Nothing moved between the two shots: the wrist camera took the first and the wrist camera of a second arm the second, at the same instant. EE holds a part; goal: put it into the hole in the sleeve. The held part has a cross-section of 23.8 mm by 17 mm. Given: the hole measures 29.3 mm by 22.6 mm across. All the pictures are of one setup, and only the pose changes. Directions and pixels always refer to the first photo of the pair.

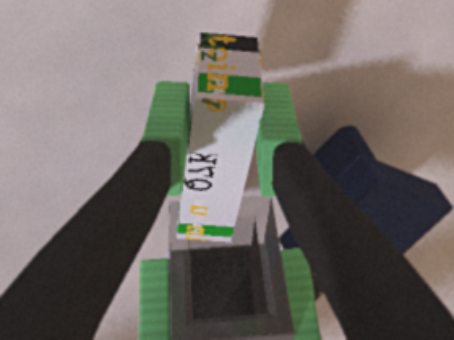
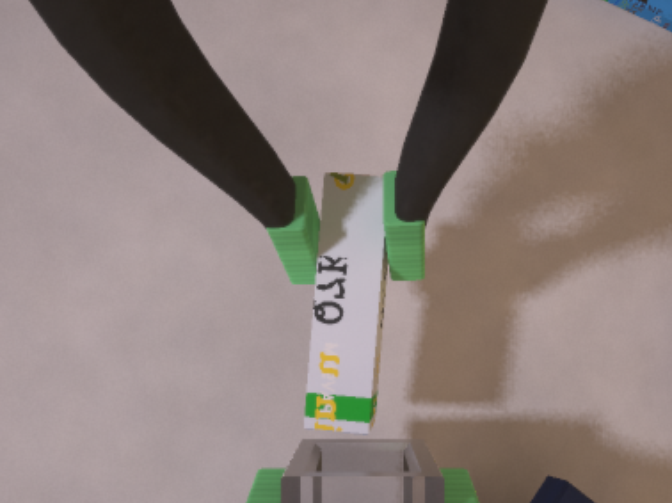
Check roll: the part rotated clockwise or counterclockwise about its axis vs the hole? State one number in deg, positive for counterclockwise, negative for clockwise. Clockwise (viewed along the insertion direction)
-5
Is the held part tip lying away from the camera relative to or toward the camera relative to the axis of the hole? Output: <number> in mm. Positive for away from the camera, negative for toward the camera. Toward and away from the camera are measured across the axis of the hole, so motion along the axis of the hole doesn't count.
15.4
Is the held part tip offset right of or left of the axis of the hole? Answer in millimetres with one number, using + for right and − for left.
-8.1

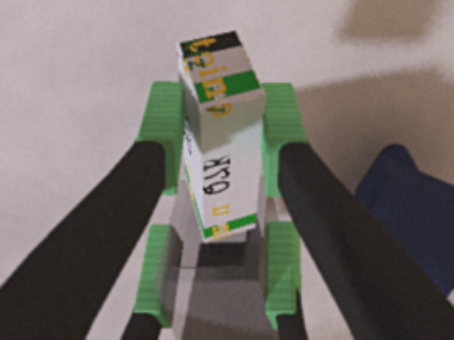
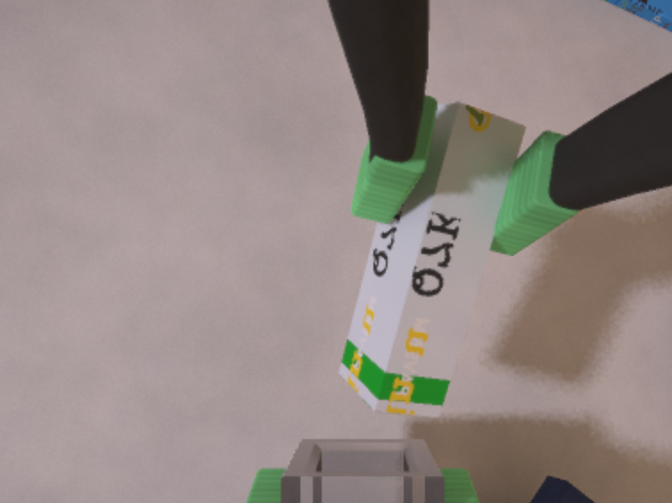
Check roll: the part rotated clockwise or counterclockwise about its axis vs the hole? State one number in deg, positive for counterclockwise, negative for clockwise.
24
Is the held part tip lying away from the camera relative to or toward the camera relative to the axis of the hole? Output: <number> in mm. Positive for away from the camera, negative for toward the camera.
-5.9
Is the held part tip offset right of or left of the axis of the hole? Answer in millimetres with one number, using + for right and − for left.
3.8

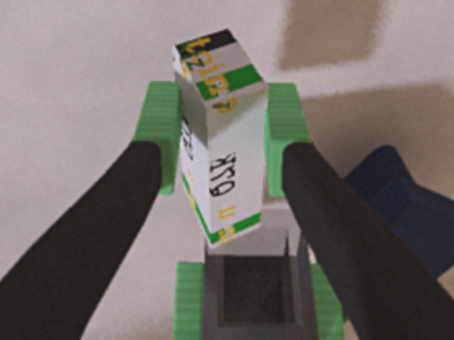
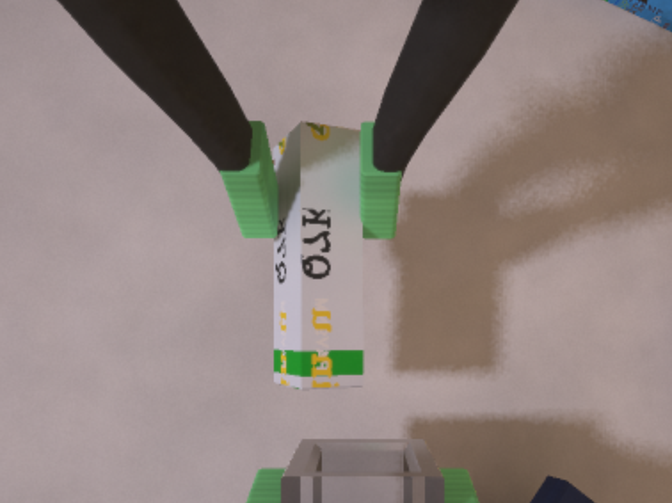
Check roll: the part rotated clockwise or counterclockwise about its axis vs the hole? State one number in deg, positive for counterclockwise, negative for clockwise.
25
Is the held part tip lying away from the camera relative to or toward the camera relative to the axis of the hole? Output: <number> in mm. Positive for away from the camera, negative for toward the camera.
12.0
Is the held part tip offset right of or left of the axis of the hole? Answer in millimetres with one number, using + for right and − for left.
-13.2

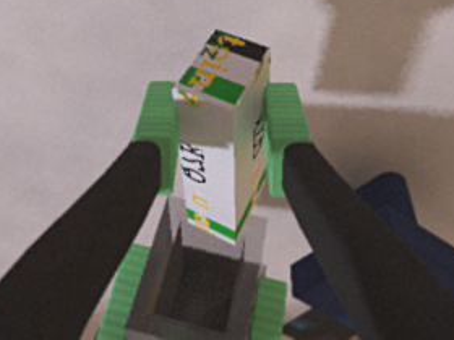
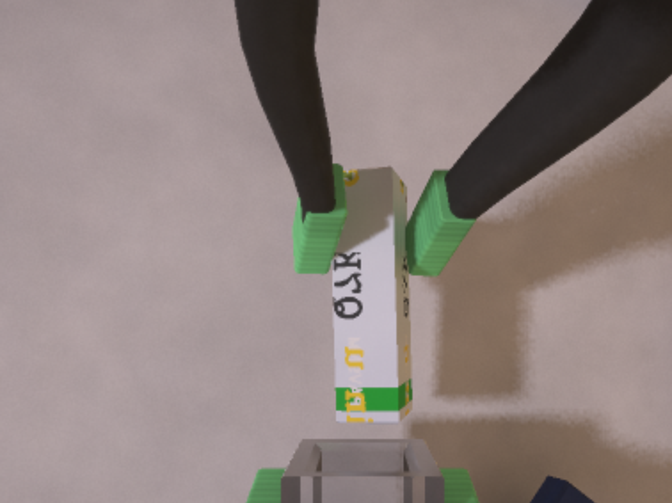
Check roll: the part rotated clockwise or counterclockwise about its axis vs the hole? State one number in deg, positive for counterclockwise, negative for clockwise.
-13
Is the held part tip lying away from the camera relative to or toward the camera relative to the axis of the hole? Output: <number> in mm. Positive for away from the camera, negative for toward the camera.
18.2
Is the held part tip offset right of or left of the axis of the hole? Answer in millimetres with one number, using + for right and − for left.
8.7
